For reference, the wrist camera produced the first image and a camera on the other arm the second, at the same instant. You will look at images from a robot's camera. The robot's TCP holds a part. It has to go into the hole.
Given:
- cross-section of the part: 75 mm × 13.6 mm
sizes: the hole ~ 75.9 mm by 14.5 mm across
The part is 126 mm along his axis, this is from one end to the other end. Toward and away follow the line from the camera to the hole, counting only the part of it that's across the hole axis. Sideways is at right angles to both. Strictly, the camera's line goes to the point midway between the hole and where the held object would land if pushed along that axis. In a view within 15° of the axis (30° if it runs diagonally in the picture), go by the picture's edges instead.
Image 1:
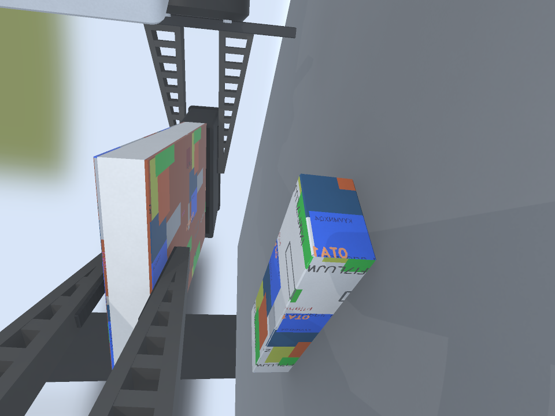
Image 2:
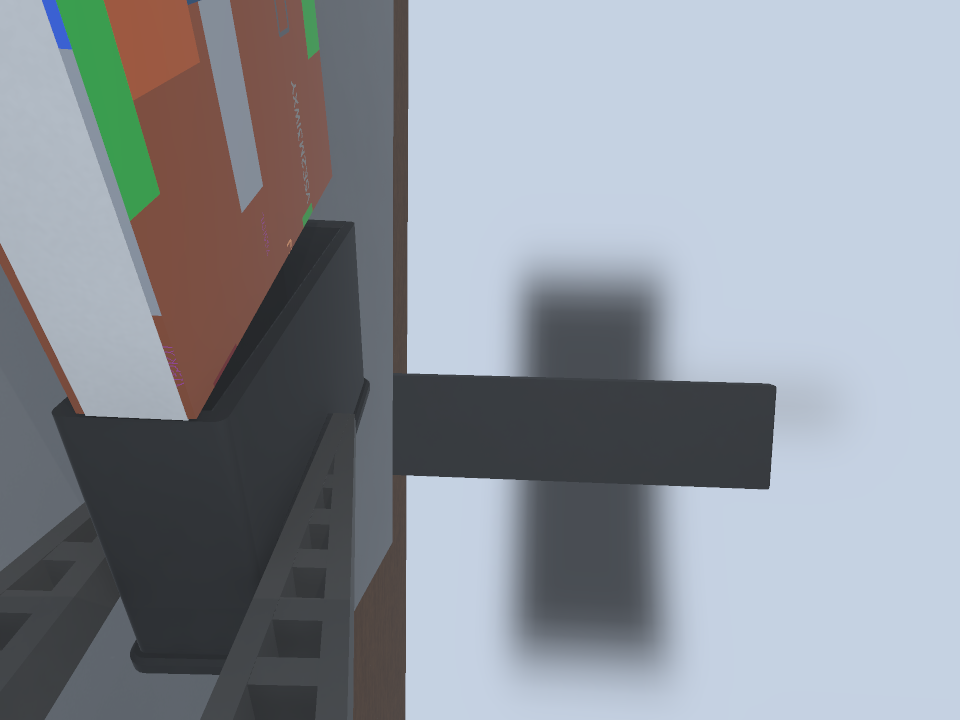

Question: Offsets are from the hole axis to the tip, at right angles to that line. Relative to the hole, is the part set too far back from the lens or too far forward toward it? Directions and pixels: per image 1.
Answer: Too far forward toward the lens, 4.1 mm.

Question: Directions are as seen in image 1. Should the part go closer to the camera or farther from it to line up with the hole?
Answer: Farther

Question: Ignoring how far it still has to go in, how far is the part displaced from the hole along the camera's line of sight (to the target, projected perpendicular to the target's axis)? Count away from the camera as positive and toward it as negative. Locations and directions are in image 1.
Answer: -4.1 mm

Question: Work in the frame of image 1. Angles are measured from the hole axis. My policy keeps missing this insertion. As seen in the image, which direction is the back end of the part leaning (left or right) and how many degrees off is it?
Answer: Left, 3 degrees

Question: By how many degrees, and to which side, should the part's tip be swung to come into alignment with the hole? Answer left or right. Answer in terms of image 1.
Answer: 3 degrees, left

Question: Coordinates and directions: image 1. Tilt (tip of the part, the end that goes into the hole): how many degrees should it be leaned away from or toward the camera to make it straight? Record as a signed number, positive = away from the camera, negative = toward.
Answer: -8°

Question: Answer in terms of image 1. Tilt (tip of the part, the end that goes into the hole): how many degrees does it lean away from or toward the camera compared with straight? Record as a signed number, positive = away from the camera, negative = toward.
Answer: 8°

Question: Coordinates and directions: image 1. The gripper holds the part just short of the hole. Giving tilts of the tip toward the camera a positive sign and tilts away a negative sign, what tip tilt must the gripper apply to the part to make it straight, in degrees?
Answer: +8°

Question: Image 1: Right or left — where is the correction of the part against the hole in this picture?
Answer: Right

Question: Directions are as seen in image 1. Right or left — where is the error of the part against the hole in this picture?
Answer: Left

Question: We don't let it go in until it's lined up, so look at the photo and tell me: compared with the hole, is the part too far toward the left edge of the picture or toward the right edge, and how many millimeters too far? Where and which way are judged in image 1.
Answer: Toward the left edge, 2.1 mm
